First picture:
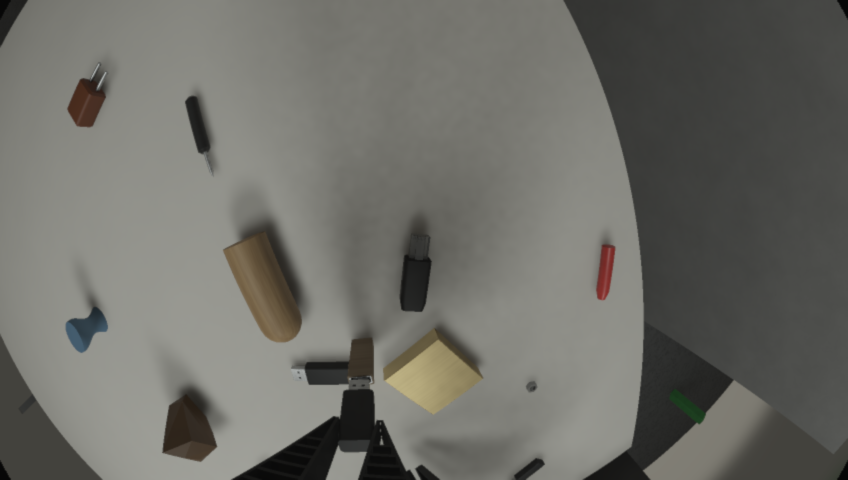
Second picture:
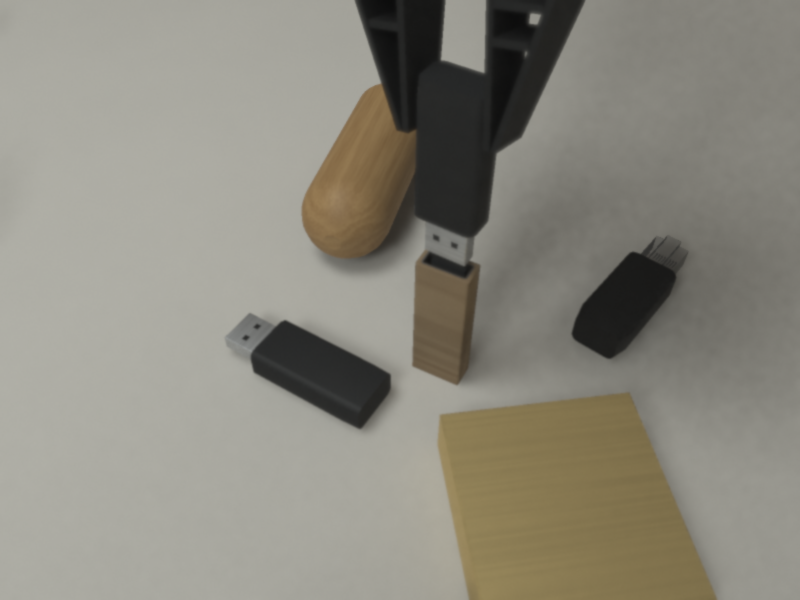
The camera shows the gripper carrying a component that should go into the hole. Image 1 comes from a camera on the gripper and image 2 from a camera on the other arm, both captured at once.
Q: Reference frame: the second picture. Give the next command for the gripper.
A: Twist the component 4 degrees anticlockwise, as seen from its rear end. Move the component 1.2 mm toward the viewer. Then guide it straight in.
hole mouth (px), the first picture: (360, 380)
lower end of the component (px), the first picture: (359, 382)
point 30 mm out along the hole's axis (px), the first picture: (359, 415)
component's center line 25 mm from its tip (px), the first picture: (358, 410)
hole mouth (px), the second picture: (447, 264)
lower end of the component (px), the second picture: (448, 253)
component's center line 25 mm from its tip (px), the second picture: (454, 175)
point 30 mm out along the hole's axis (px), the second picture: (454, 172)
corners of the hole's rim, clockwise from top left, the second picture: (430, 250), (473, 266), (465, 278), (422, 262)
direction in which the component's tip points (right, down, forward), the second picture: [-0.01, 0.69, 0.73]
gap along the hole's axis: 2.9 mm
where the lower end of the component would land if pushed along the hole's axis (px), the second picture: (447, 261)
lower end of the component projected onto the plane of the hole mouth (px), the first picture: (359, 379)
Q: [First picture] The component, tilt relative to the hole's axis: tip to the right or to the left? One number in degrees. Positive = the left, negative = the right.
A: -1
